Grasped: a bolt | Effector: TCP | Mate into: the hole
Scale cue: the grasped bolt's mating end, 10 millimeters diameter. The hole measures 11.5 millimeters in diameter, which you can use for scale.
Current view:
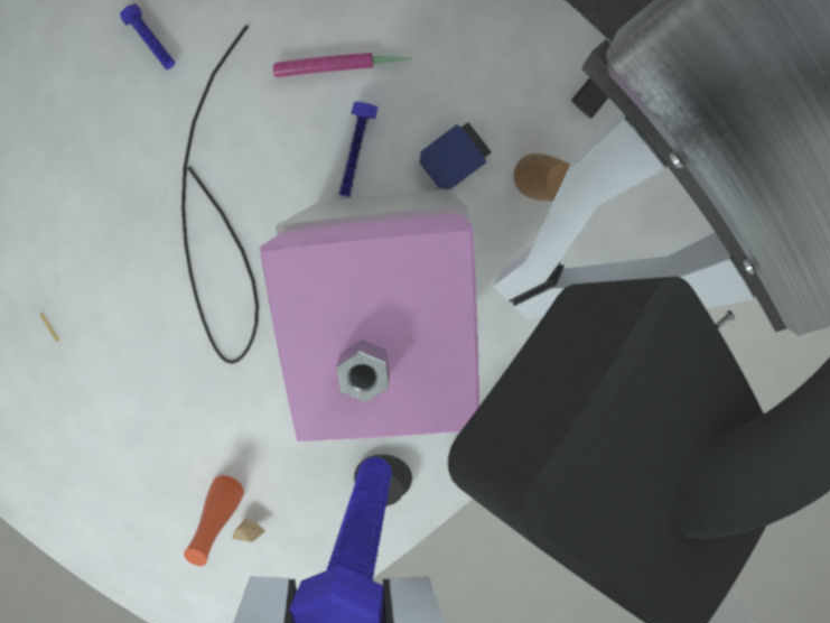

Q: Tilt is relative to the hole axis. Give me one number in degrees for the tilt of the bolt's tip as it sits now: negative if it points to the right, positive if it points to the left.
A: -4°

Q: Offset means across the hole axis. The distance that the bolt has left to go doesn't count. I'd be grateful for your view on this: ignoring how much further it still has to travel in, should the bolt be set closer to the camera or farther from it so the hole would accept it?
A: farther

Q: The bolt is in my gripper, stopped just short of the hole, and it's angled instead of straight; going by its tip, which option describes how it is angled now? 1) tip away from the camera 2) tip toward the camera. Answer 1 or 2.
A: 1

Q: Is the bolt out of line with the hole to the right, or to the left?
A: right
